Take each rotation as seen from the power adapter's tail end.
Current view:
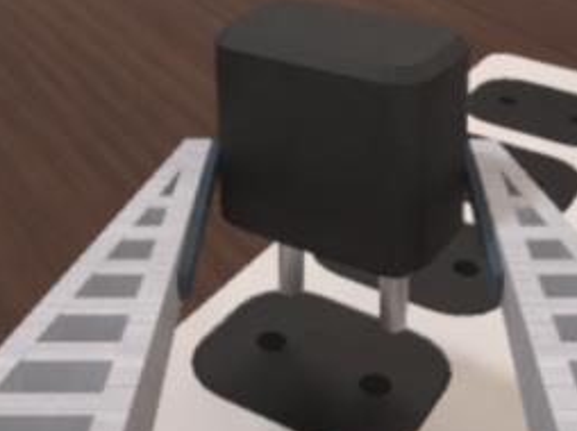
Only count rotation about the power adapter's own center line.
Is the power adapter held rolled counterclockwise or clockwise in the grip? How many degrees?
clockwise, 31°
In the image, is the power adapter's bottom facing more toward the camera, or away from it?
away
